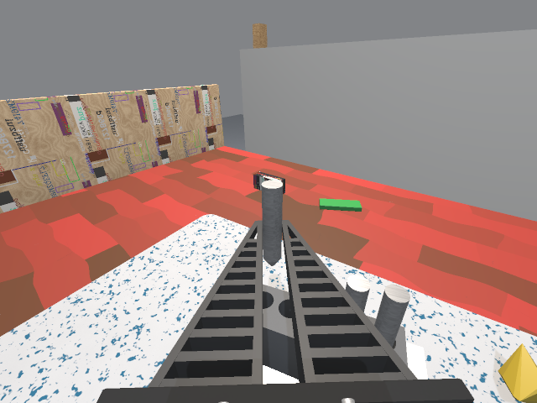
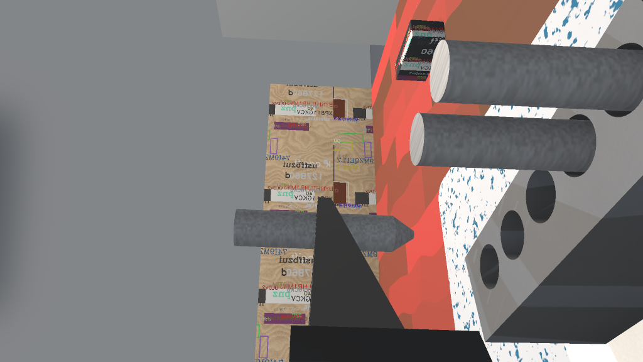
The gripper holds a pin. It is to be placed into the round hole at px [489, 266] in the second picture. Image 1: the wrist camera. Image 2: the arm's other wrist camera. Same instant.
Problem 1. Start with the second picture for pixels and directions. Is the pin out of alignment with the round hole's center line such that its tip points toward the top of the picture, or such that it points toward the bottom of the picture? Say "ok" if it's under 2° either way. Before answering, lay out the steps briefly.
Tip at (413, 234)
50 mm back along its center line: (272, 228)
If it were straight, that would be at (272, 230)
The difference has a component of 1.7 px toward the top of the picture
At about 2.87 px/mm, that's 1.7 / 2.87 = 0.6 mm
Its rear end leans asin(0.6 / 50) = 1° that way, so its tip points toward the bottom of the picture
Final answer: ok

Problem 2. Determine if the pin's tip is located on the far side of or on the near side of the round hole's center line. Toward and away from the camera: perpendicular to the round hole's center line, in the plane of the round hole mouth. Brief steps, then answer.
The second picture: tip at (413, 234), round hole at (489, 266)
The first picture: tip at (272, 264), round hole at (263, 299)
Let g be the gap along the axis, d the offset away from the second picture's camera, and s the offset downward in the second picture
s ≈ -10.4 mm
In the second picture it looks 25.0 mm out along the axis: 0.92 g + 0.4 d + 0.01 s = 25.0
In the first picture it looks 7.2 mm across the axis (right is positive): -0.56 d - 0.83 s = 7.2
Solving: g = 26.2 mm, d = 2.6 mm
Final answer: far side

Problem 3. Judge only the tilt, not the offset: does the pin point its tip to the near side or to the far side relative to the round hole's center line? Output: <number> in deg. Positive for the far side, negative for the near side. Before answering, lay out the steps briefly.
If it were straight, the pin would be seen about 75° from end-on
It's seen about 75° from end-on
Its rear end leans 75 - 75 = 0°
Final answer: 0
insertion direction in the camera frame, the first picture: [0.01, 0.88, 0.47]
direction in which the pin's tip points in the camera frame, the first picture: [0.01, 0.89, 0.46]
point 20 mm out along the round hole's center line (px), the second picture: (433, 265)
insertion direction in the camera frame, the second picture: [1.00, 0.03, 0.06]
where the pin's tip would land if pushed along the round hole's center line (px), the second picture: (485, 236)
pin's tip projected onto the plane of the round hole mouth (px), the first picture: (272, 290)
